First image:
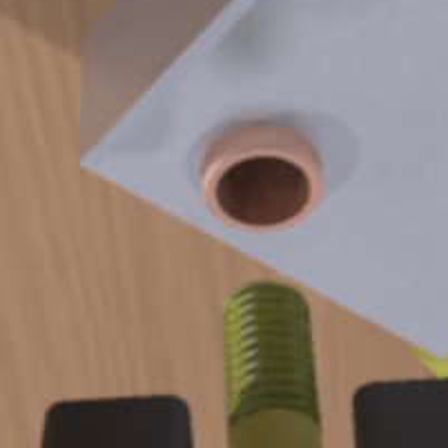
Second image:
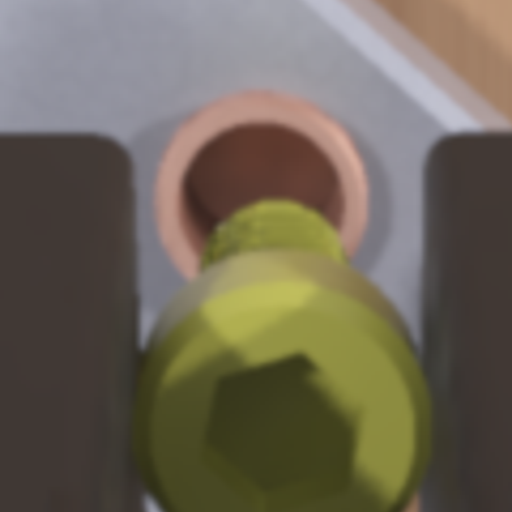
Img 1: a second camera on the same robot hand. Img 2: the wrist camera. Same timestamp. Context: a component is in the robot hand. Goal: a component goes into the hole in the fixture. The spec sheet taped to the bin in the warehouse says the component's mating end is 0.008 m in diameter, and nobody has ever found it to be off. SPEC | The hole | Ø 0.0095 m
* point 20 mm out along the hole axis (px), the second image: [259, 274]
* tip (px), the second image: [275, 277]
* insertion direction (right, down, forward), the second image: [-0.05, -0.27, 0.96]
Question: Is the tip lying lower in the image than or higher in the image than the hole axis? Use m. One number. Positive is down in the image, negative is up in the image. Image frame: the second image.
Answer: 0.0010
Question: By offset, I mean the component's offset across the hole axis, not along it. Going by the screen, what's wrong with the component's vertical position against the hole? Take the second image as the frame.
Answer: It's low
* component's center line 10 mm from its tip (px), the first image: [272, 398]
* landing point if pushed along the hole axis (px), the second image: [275, 221]
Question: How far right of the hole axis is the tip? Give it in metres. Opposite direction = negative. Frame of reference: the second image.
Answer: 0.0008
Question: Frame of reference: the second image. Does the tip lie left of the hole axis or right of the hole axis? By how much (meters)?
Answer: 0.0008 m right
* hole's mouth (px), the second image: [261, 204]
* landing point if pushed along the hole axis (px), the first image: [254, 185]
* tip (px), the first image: [265, 308]
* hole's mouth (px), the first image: [263, 191]
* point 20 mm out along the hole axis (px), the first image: [277, 350]
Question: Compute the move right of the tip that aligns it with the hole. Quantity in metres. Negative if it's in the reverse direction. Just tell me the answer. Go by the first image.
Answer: 0.0008
